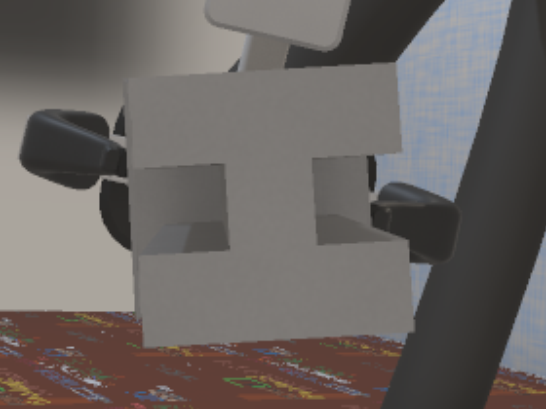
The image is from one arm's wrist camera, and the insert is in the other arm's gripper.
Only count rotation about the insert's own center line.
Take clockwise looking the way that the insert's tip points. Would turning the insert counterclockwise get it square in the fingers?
yes
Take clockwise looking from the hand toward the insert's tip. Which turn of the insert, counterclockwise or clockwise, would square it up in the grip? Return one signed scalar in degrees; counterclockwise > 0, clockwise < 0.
16
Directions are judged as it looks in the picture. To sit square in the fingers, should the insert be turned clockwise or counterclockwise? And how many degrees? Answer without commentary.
16° clockwise
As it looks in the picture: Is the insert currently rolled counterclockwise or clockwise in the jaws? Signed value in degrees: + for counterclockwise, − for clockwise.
16
